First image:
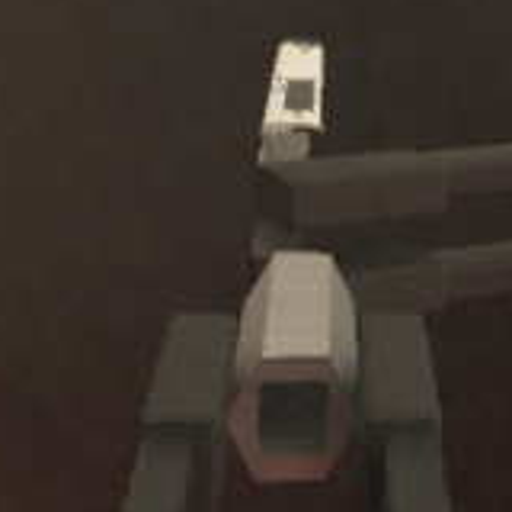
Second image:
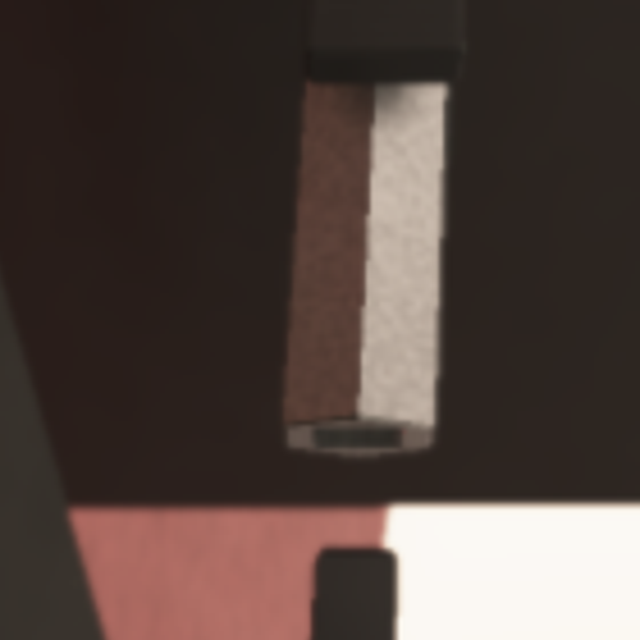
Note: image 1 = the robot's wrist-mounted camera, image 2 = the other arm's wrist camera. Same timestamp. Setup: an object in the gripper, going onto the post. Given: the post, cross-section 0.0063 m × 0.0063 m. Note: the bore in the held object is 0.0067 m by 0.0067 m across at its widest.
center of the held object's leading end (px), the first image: (299,301)
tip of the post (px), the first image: (275,278)
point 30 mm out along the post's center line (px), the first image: (265,363)
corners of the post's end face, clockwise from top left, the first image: (255,256), (297,256), (295,300), (252,300)
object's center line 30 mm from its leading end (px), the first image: (294,395)
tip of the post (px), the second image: (358,553)
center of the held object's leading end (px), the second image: (358,438)
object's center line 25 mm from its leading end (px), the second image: (373,126)
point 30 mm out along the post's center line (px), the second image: (376,172)
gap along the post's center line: 7.8 mm
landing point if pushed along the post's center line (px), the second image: (352,545)
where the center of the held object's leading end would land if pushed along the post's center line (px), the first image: (300,282)
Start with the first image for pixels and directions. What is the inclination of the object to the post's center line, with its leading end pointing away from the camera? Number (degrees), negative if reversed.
0
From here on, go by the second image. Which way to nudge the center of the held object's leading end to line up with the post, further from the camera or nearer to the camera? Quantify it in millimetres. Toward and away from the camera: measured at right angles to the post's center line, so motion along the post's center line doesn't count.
further, 3.2 mm
